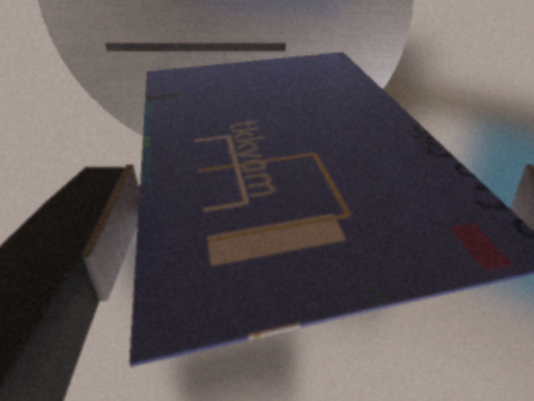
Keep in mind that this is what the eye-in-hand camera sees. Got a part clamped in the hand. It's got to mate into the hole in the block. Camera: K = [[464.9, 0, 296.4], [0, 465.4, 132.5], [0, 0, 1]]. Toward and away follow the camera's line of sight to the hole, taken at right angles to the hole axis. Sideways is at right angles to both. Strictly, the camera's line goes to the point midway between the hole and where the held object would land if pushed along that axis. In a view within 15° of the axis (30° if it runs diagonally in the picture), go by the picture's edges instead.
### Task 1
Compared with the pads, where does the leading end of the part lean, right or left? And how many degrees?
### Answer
Left, 15 degrees
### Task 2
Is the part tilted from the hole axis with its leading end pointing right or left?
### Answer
Left
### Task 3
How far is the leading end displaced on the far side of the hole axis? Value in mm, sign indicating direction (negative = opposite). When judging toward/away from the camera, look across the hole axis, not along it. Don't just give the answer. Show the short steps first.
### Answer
Leading end at (249, 62), hole at (195, 47)
Gap along the axis ≈ 18.3 mm
Pushed straight in, it lands at (254, 36)
Its miss has a component of 29.7 px towards the camera
Scale that way ≈ 2.98 px/mm
Offset = 29.7 / 2.98 = 10.0 mm
Answer: -10.0
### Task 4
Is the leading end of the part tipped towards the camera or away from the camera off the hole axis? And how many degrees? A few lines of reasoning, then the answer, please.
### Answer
Leading end at (249, 62)
50 mm back along its center line: (294, 154)
If it were straight, that would be at (226, 180)
The difference has a component of 38.9 px towards the camera
At about 4.36 px/mm, that's 38.9 / 4.36 = 8.9 mm
Its back end leans asin(8.9 / 50) = 10° that way, so its leading end points away from the camera
Answer: Away, 10 degrees
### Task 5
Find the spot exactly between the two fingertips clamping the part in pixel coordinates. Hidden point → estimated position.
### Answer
(328, 185)
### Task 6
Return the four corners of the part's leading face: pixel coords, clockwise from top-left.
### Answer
(152, 70), (338, 51), (338, 54), (152, 73)
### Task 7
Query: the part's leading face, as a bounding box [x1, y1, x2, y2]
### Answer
[152, 51, 338, 73]
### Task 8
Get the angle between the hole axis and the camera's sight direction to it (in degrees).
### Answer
26 degrees
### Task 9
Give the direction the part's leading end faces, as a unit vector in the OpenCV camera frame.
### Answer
[-0.25, -0.46, 0.85]
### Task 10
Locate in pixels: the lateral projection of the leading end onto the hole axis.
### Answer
(184, 74)
